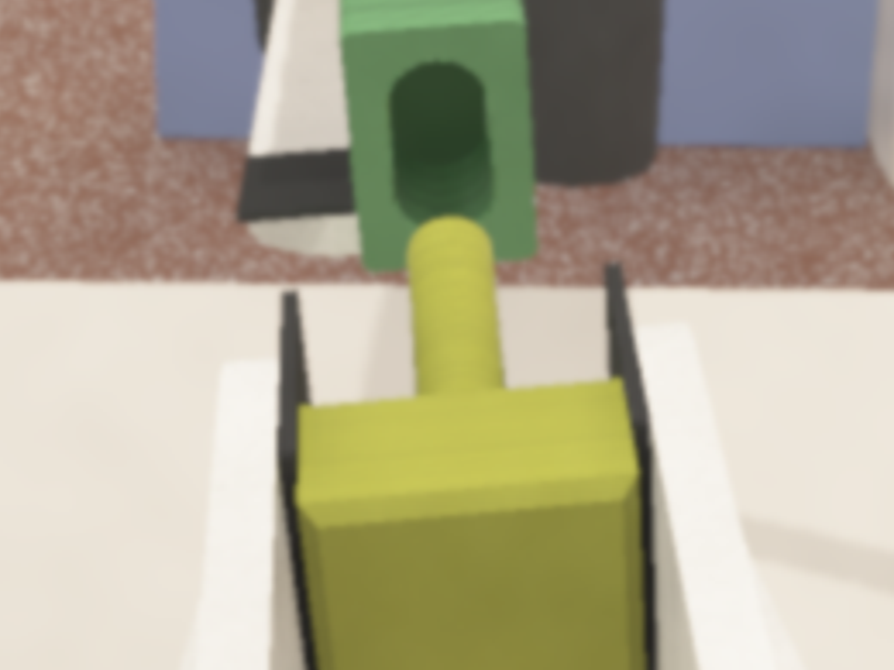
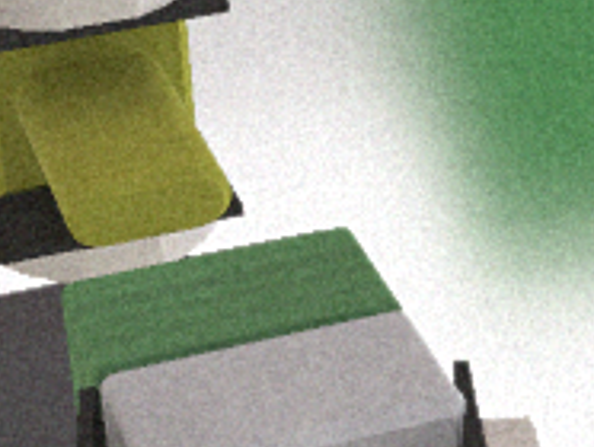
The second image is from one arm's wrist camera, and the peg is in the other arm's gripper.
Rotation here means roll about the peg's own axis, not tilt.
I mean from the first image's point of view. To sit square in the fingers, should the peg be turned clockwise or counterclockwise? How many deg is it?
0 deg
